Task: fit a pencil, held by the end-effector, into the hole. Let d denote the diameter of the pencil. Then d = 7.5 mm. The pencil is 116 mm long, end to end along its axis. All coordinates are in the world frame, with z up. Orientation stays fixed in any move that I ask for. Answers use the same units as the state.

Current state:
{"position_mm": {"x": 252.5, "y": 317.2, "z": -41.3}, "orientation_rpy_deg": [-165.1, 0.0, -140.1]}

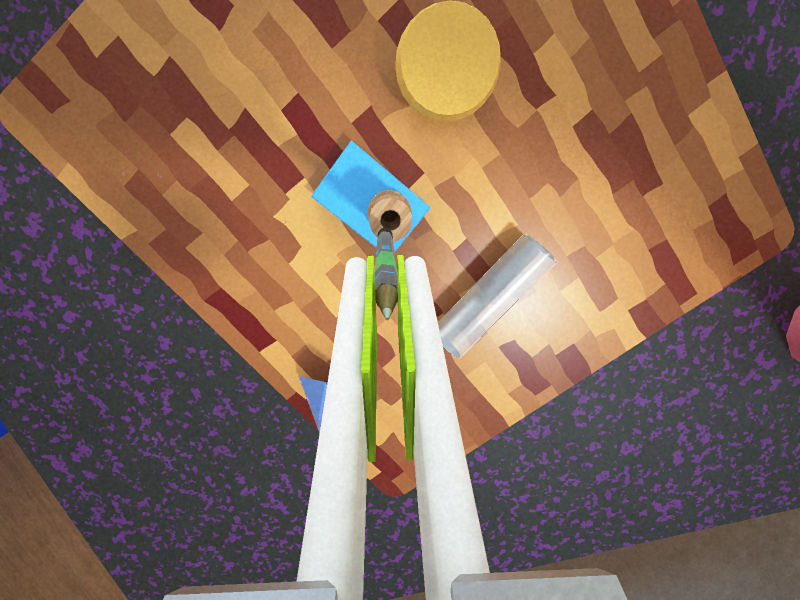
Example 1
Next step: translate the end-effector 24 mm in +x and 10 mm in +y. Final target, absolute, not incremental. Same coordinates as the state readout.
{"x": 276.5, "y": 327.2, "z": -41.3}
